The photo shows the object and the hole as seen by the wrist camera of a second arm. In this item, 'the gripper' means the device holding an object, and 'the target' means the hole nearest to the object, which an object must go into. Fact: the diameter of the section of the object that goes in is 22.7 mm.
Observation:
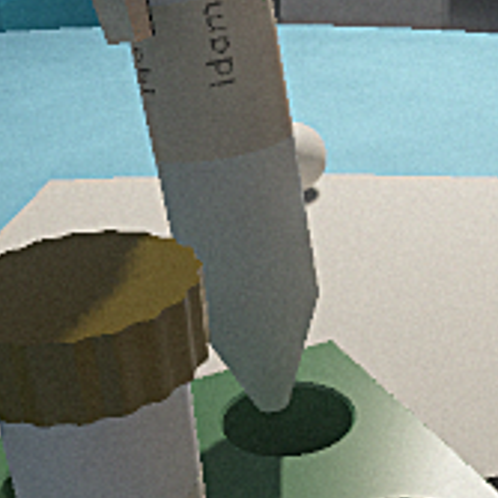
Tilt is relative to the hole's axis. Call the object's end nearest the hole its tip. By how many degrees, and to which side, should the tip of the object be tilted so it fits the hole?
6° to the left
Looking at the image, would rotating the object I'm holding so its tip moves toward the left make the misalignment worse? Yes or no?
No
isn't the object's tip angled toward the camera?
yes
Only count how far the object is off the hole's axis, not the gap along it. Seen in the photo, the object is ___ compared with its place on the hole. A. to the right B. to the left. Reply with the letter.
B
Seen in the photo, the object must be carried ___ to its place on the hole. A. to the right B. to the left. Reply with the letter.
A
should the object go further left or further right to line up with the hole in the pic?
further right
